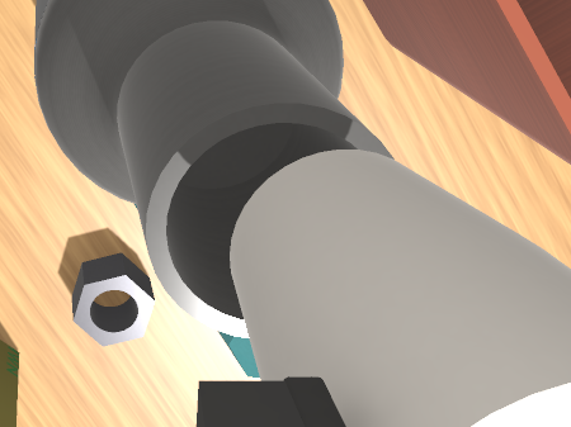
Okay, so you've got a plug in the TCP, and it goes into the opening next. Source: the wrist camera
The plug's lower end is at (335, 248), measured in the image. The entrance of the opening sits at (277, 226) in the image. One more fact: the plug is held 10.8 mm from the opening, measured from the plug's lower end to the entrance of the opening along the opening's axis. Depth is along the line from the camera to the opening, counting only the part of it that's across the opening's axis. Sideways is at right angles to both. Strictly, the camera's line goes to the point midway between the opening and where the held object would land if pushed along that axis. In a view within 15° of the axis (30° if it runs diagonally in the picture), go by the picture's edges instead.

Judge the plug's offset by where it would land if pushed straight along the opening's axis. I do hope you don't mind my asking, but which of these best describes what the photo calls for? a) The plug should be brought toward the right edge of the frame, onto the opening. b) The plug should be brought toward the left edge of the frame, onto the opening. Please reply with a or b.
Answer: b
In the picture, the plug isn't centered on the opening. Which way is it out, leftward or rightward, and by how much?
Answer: Rightward, 3.6 mm
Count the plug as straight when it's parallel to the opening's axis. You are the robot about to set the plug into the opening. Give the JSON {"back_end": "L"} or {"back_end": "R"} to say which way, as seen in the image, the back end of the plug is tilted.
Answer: {"back_end": "R"}
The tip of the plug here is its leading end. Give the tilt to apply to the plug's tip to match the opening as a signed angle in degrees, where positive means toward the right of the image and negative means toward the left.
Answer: +3°
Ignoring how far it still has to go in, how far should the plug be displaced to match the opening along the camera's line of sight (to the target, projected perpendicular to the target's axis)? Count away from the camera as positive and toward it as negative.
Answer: +3.0 mm
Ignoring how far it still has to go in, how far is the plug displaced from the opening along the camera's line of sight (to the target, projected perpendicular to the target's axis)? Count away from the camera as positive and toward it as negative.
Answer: -3.0 mm
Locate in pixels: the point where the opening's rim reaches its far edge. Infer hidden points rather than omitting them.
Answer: (328, 308)
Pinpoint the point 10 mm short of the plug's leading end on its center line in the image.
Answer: (393, 324)
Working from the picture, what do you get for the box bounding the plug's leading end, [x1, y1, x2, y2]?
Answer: [230, 149, 439, 340]
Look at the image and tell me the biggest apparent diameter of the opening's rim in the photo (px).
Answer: 224
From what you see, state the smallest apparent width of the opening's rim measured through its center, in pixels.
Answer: 196
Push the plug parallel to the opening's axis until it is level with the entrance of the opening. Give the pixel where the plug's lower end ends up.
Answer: (294, 187)
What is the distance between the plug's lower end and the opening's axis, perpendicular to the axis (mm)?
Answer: 4.7
